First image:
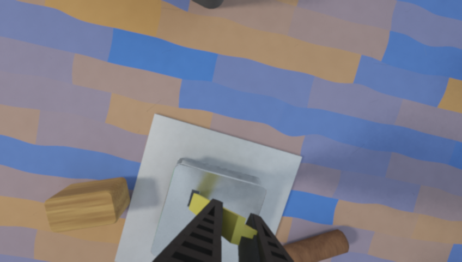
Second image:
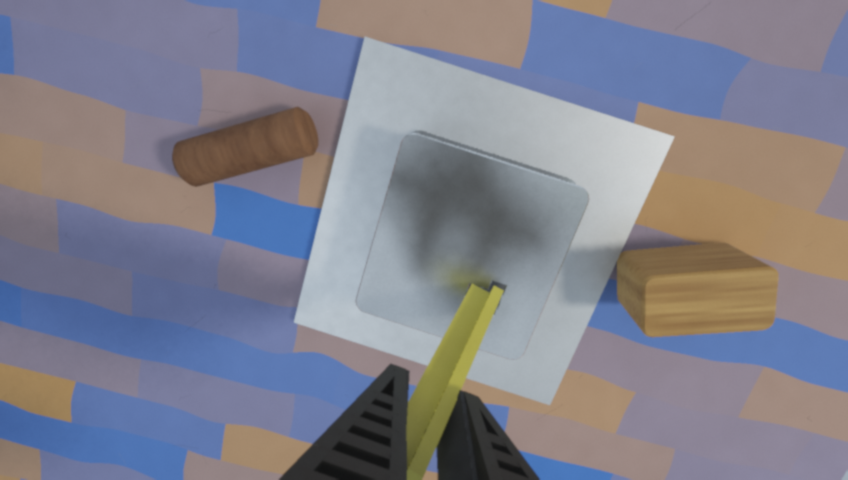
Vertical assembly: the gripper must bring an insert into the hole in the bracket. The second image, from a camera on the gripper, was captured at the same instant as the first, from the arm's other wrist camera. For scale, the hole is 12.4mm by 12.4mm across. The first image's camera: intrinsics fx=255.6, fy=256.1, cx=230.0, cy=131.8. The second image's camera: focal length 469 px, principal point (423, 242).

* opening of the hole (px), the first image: (198, 200)
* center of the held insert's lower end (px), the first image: (198, 203)
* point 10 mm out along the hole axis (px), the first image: (198, 206)
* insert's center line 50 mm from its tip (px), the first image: (224, 219)
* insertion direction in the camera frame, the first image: [-0.09, -0.14, 0.99]
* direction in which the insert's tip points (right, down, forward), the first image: [-0.38, 0.09, 0.92]
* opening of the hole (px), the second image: (483, 295)
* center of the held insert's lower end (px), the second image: (483, 294)
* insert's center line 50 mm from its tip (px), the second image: (434, 396)
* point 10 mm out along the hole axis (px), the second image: (484, 306)
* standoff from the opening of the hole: 1.7 mm
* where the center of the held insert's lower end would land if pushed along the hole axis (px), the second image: (483, 292)
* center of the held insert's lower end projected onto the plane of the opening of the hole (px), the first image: (198, 202)
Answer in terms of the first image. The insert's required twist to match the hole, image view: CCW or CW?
CCW
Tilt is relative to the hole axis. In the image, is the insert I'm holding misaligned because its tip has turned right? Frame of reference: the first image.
No
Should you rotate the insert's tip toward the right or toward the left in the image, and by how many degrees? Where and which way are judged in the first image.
Toward the right, 16°
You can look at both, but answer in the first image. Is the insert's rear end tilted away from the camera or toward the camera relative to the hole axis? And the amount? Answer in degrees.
toward, 15°
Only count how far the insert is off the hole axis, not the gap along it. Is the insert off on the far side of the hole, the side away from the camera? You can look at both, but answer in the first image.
Yes
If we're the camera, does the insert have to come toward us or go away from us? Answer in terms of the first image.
toward us
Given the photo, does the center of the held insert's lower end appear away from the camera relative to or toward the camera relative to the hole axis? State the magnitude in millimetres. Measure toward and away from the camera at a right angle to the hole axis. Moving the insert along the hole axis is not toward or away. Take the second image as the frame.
toward, 1.3 mm
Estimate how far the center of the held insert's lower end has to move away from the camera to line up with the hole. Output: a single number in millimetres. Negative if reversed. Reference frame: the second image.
1.3
